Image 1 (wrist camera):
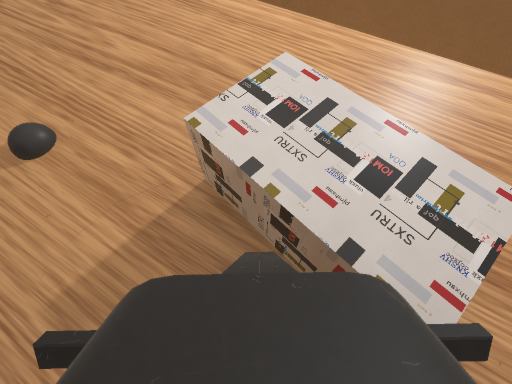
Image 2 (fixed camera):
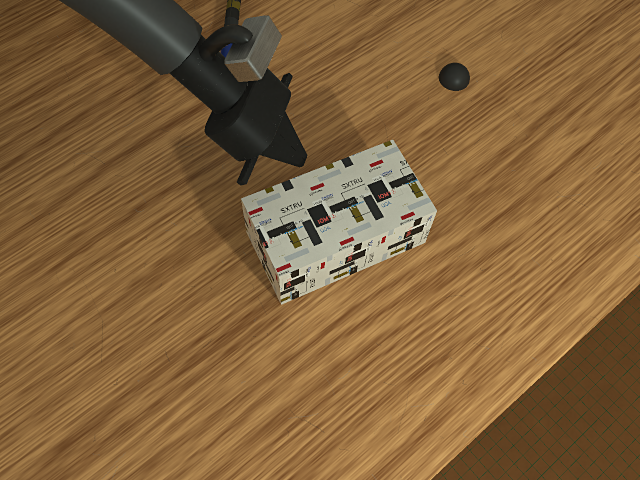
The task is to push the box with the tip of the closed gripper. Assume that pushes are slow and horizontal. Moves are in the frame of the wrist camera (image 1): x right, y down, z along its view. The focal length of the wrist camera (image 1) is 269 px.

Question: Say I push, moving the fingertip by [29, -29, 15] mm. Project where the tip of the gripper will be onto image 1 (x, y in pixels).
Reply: [312, 195]

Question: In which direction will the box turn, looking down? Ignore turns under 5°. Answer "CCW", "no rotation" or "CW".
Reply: no rotation

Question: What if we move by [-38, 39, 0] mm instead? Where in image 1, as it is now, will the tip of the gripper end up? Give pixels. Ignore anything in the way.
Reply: [180, 335]

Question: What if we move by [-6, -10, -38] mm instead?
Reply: [244, 253]
